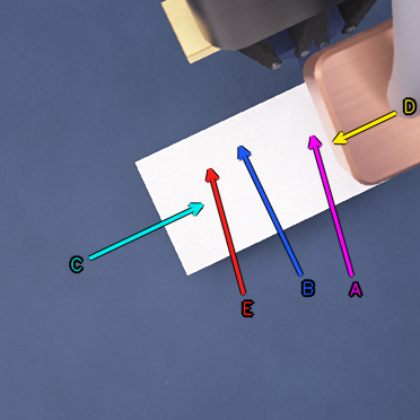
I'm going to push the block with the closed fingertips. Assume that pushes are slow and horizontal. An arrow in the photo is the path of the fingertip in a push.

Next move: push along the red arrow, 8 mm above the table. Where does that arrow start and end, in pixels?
From [243, 293] to [210, 170]

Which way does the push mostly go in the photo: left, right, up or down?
up

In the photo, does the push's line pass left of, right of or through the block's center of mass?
Left of it

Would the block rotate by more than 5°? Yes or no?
Yes
